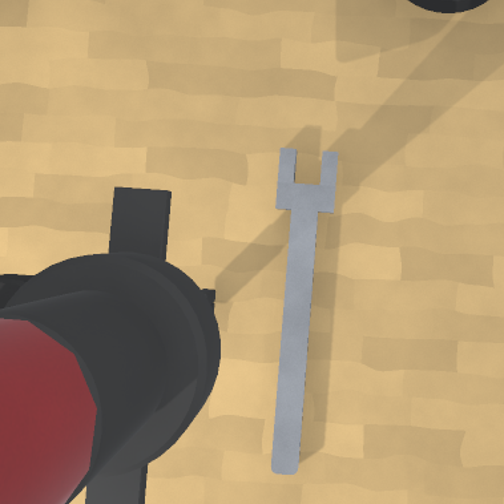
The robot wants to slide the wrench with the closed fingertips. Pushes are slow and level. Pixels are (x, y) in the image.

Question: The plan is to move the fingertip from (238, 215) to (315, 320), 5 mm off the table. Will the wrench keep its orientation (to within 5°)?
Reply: Yes
